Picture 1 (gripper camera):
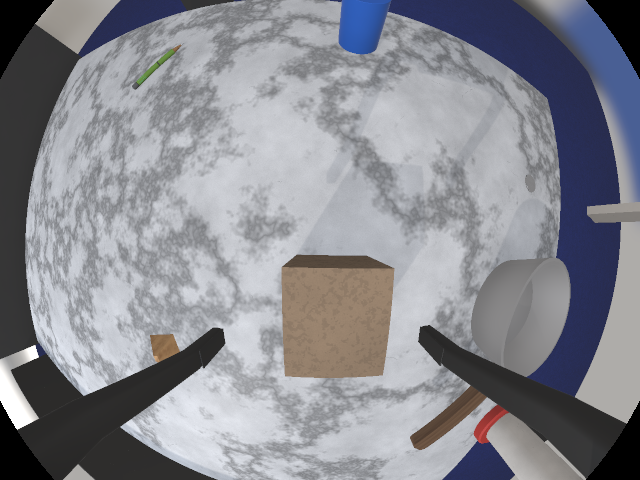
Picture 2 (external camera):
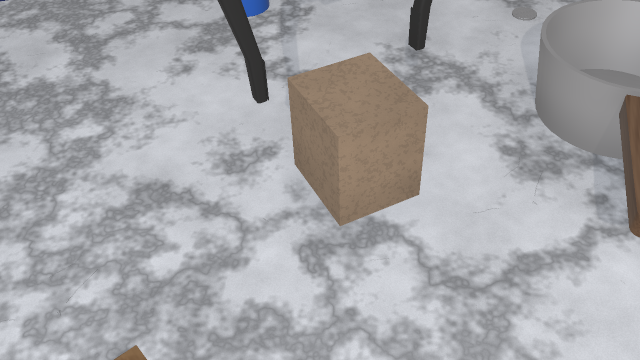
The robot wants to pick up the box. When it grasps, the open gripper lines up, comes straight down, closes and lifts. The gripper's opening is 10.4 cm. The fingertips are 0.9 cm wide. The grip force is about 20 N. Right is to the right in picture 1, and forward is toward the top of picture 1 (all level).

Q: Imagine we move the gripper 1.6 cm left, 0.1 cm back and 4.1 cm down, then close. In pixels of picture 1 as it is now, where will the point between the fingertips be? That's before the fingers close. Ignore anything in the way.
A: (298, 315)

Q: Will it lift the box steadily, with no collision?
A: No.
